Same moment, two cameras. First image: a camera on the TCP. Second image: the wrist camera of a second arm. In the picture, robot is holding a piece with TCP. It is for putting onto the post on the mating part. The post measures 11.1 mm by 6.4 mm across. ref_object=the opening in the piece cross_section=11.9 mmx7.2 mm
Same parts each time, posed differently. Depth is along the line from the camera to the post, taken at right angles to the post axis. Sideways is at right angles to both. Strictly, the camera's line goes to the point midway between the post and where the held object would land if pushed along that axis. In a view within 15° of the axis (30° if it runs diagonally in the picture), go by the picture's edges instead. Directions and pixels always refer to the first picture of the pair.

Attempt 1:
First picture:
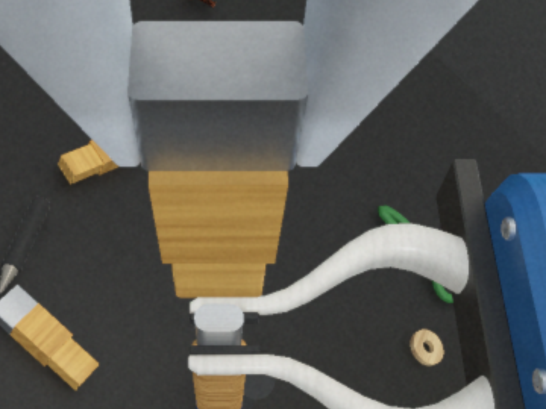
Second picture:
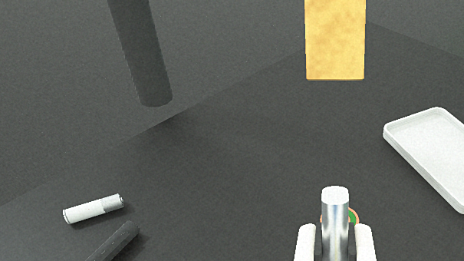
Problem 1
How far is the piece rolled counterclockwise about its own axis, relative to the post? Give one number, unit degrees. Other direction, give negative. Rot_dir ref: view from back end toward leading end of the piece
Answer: 0
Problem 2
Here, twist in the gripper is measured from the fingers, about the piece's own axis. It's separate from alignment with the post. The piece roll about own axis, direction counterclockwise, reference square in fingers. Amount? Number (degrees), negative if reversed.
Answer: 0
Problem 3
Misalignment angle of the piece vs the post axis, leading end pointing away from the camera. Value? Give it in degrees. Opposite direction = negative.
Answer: 0
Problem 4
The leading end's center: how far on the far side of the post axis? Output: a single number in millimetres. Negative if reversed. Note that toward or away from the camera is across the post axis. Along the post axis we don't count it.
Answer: 0.0
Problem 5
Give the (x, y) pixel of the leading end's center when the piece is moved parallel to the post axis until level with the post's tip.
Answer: (218, 317)

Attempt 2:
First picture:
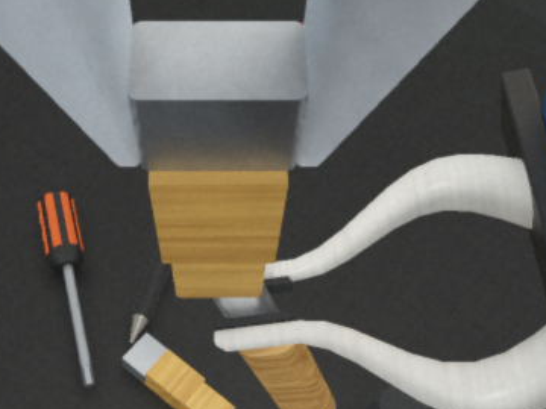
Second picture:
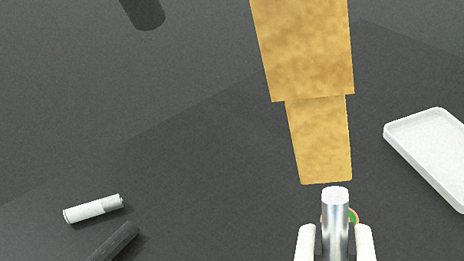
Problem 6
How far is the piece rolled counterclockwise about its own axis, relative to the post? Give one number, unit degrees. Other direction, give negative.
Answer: 0
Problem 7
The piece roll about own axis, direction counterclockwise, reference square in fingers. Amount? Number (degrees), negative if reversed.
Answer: 0
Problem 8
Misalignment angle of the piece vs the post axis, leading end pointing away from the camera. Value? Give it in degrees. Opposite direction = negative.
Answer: 14
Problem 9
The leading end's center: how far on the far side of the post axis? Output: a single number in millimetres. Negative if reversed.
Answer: -1.7
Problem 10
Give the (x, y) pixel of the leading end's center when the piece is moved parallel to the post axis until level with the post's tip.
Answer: (230, 288)

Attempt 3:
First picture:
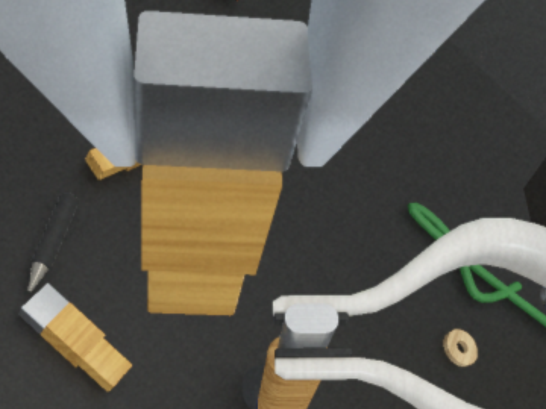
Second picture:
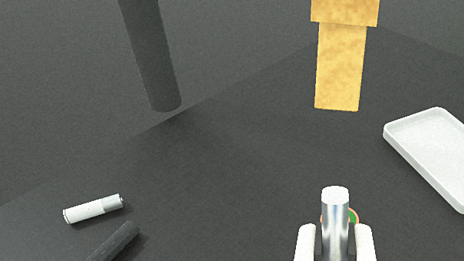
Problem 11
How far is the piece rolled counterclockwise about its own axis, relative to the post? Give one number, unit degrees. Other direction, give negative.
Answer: 0
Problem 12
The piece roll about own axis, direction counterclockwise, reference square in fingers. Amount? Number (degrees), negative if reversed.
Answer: 0
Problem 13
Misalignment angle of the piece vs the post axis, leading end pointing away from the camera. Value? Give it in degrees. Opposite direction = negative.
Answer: -5
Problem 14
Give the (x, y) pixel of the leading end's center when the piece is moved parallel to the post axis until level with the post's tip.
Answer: (194, 316)

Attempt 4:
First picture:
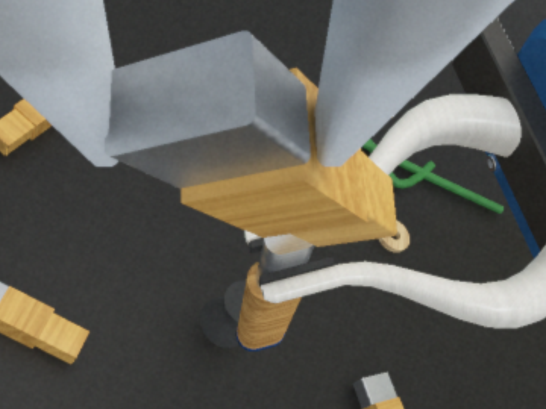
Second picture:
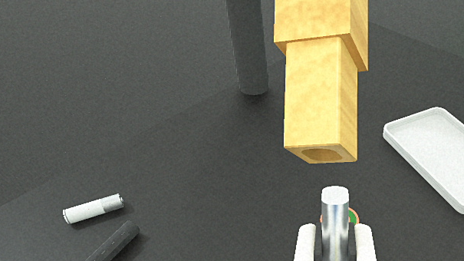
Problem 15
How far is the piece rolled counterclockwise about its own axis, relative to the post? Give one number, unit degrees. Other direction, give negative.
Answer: -15
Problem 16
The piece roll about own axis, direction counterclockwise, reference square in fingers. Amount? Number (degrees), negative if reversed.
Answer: 2
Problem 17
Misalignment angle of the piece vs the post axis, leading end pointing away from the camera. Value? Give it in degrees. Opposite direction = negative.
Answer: 20
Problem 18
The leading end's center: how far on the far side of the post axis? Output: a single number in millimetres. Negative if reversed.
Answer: 4.1
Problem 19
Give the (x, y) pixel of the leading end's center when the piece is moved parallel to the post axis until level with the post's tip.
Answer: (340, 236)
